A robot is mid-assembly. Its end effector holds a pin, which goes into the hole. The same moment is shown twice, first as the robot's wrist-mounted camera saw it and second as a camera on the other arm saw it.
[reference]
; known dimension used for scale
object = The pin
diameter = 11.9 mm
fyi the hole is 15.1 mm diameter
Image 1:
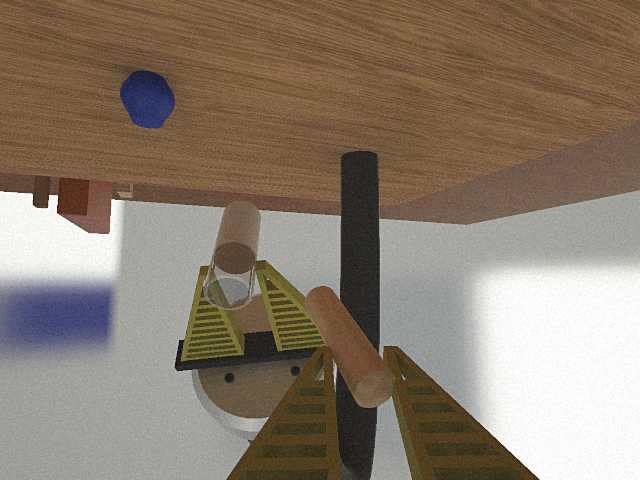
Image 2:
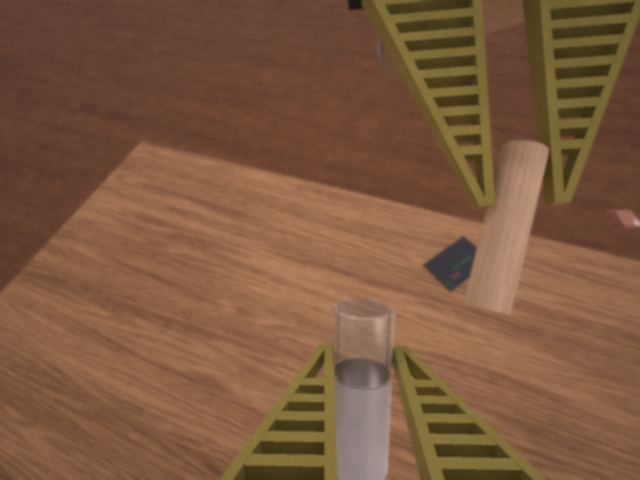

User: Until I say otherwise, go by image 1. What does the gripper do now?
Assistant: Tilt the pin's tail end 12° left and 15° farther from the camera, pivoting on its tip. Shift the pin 33.3 mm left. Then guide it straight in.
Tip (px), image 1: (320, 300)
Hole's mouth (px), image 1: (228, 293)
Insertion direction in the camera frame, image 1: [-0.08, -0.59, 0.81]
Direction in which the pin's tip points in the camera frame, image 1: [-0.31, -0.35, 0.89]
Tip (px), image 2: (486, 308)
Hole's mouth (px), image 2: (363, 307)
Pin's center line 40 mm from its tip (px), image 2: (519, 170)
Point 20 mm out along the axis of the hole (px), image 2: (366, 239)
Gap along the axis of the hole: 2.2 mm
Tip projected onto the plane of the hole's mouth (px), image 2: (485, 316)
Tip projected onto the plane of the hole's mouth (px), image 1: (319, 296)
